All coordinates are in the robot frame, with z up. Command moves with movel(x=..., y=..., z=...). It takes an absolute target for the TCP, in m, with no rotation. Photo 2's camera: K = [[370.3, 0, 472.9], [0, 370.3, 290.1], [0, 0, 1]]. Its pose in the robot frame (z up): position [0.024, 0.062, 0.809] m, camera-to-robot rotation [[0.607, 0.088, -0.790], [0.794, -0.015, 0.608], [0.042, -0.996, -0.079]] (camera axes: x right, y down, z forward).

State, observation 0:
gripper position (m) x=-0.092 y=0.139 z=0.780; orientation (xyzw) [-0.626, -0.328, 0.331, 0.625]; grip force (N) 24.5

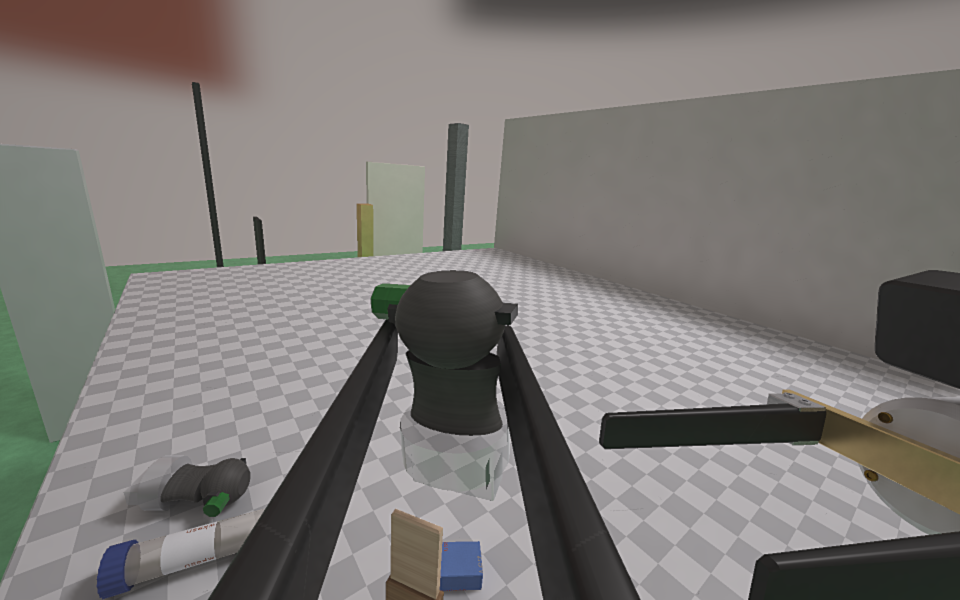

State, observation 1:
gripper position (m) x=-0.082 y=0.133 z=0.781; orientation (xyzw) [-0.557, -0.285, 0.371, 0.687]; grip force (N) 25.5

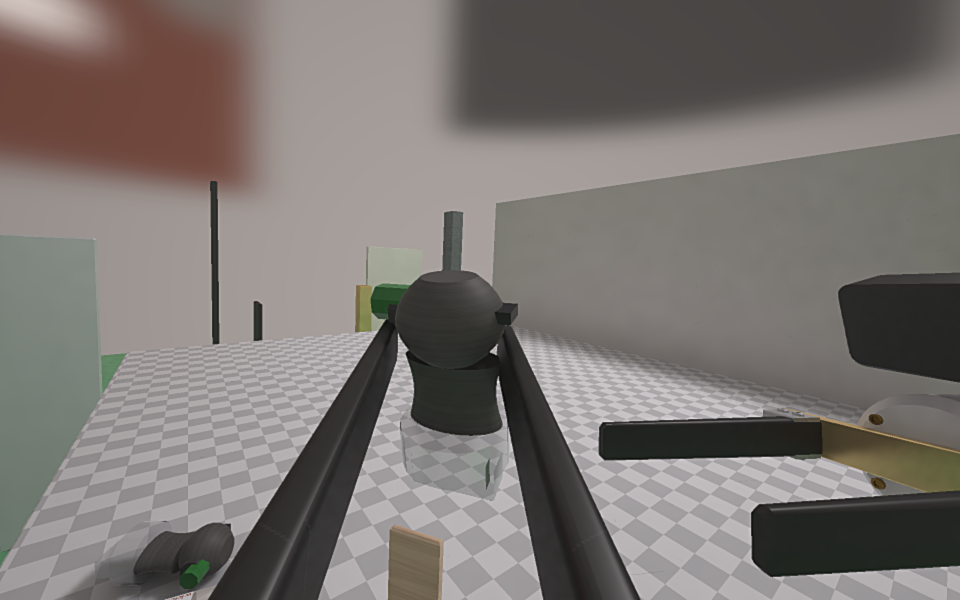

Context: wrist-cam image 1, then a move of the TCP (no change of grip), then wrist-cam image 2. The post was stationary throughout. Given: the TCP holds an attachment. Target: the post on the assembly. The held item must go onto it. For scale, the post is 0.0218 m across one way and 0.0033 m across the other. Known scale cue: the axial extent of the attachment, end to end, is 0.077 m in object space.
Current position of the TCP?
x=-0.082 y=0.133 z=0.781

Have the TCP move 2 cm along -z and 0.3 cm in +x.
movel(x=-0.079, y=0.133, z=0.761)

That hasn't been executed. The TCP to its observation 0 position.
movel(x=-0.092, y=0.139, z=0.780)
